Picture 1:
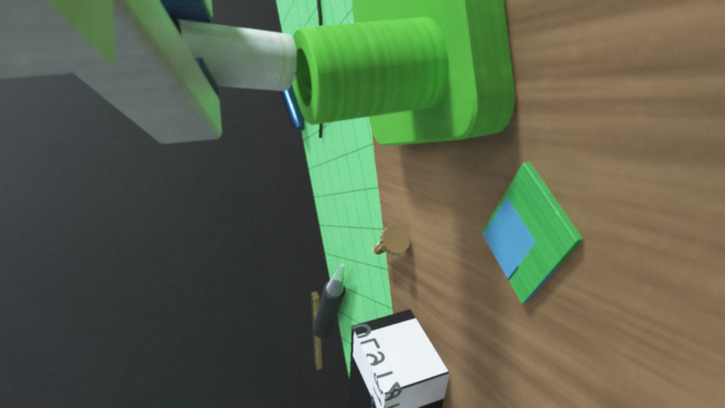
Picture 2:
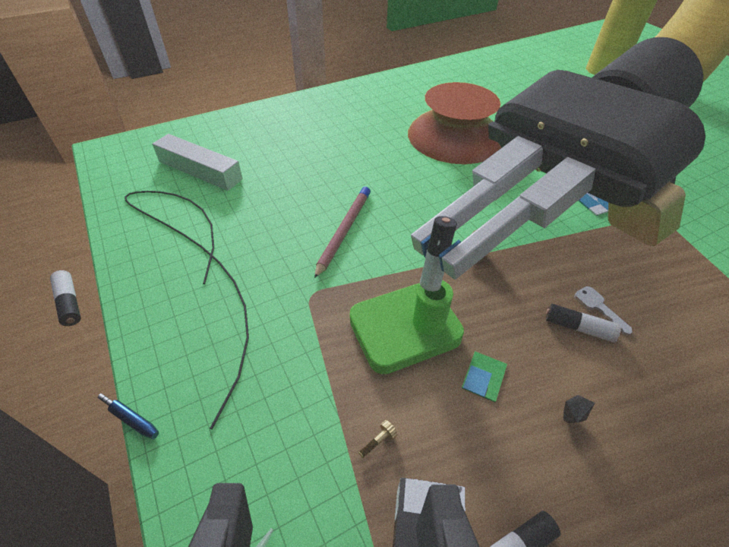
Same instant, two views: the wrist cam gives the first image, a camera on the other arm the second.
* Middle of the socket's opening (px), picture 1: (303, 77)
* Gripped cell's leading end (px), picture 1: (287, 63)
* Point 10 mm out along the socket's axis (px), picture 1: (265, 82)
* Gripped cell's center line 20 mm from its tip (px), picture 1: (208, 54)
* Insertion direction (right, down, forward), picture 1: [0.93, -0.19, 0.32]
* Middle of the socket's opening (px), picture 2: (435, 291)
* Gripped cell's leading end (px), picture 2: (429, 285)
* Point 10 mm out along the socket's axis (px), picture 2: (437, 282)
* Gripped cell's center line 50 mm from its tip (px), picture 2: (445, 221)
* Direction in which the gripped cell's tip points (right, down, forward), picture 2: [-0.11, 0.80, 0.59]
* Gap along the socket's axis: 3 mm
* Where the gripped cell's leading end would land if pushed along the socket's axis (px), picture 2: (429, 287)
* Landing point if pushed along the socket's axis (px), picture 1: (298, 61)

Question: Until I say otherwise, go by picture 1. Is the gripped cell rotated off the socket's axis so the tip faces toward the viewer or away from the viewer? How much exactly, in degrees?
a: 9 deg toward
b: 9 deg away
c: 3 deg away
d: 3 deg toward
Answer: b

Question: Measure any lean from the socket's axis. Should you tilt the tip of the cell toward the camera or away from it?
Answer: toward

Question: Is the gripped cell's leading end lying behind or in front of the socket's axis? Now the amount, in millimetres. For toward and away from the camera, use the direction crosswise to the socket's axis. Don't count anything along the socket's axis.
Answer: Behind, 3 mm

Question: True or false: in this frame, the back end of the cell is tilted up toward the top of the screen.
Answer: True

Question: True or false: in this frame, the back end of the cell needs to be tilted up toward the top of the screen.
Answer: False
